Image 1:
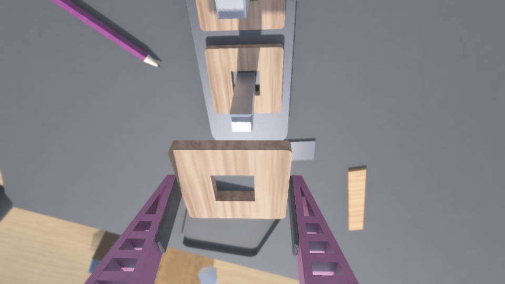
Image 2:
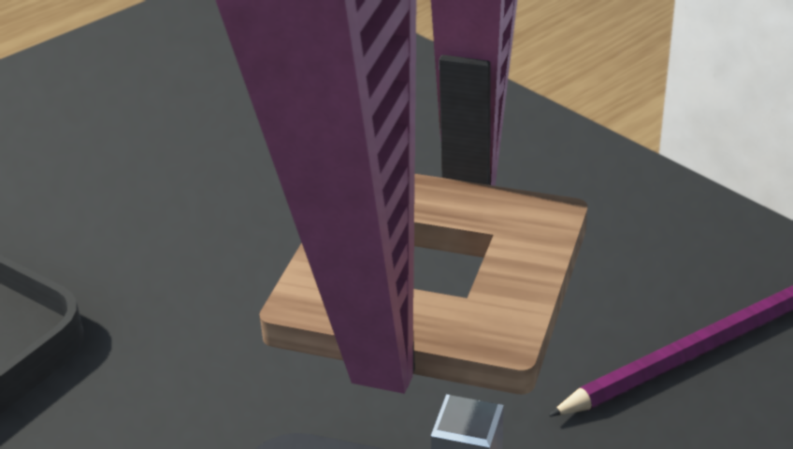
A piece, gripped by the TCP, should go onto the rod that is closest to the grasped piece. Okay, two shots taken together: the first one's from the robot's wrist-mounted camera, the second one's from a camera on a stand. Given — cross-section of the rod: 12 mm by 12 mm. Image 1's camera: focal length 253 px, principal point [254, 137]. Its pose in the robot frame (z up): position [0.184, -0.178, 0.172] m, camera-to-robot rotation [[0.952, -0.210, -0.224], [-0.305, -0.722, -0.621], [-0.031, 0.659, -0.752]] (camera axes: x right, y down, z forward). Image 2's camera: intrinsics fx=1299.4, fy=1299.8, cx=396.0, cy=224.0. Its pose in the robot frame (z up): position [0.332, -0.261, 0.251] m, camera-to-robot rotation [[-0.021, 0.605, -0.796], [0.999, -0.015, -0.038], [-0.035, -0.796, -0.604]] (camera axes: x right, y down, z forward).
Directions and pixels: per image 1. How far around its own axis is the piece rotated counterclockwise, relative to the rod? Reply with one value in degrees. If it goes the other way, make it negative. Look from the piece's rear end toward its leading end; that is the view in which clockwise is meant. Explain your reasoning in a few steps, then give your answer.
Across its leading end, its midline runs from [183, 178] to [287, 179]
Matched to the rod, that would run from [183, 178] to [287, 178]
So it's rolled about 1° clockwise
Answer: -1
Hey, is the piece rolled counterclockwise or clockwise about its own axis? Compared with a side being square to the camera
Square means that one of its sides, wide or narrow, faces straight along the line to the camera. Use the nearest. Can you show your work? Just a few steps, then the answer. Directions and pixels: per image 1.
Across its leading end, its midline runs from [183, 178] to [287, 179]
Square to the camera, that would run from [182, 173] to [286, 183]
So it's rolled about 8° counterclockwise
Answer: counterclockwise
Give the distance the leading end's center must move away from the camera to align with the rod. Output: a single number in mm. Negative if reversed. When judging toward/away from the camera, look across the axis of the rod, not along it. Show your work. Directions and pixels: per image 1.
Image 1: leading end at [234, 178], rod at [241, 124]
Image 2: leading end at [431, 282], rod at [467, 416]
Let g be the gap along the axis, d the offset away from image 1's camera, and s the offset to the right in image 1
s ≈ -0.1 mm
In image 1 it looks 26.0 mm out along the axis: 0.62 g + 0.78 d = 26.0
In image 2 it looks -6.7 mm across the axis (right is positive): -0.92 d - 0.4 s = -6.7
Solving: g = 32.7 mm, d = 7.3 mm
Answer: -7.3
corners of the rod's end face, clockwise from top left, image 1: [231, 116], [250, 116], [250, 131], [233, 131]
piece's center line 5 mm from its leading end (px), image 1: [234, 187]
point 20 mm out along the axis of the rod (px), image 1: [238, 149]
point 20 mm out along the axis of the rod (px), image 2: [467, 343]
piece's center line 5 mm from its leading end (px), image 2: [431, 261]
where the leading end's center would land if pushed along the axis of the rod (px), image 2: [434, 405]
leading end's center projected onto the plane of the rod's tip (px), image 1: [240, 134]
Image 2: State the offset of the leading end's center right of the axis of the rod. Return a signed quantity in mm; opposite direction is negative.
-6.6
